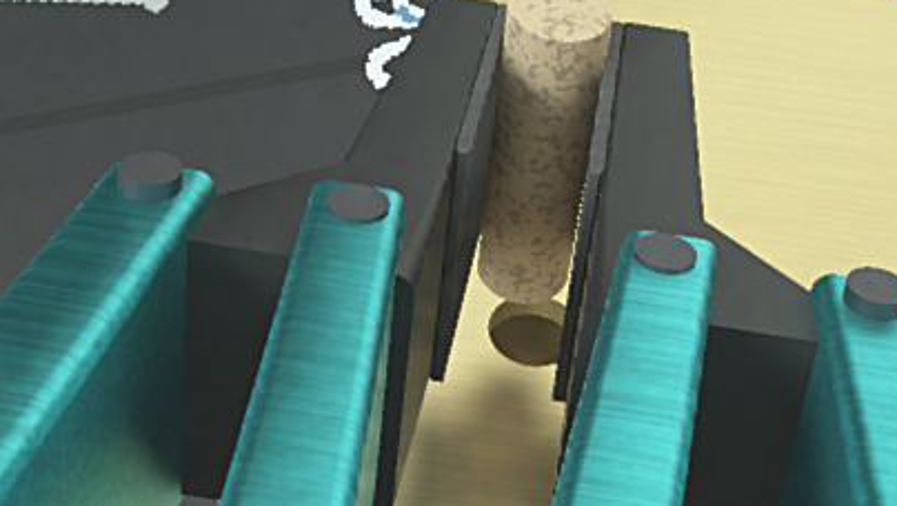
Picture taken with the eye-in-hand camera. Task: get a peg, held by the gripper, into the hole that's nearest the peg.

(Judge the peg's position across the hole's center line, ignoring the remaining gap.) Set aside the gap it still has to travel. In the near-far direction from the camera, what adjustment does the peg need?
Move it farther from the camera.
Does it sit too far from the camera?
No.
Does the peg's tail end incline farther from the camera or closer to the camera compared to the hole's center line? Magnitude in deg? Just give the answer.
Farther, 2°
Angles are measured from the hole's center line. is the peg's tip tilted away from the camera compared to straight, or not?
no
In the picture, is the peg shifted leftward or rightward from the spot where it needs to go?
It's shifted leftward.
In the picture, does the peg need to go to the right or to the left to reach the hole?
It needs to go to the right.
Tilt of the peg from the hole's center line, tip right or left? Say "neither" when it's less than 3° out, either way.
neither
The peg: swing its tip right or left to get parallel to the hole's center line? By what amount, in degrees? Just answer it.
Right, 1°
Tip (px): [523, 268]
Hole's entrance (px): [533, 329]
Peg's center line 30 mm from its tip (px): [555, 45]
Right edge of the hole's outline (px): [579, 336]
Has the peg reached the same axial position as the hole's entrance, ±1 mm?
No
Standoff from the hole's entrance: 11.0 mm
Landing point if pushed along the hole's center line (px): [514, 335]
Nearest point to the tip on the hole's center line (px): [543, 263]
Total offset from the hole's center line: 2.3 mm
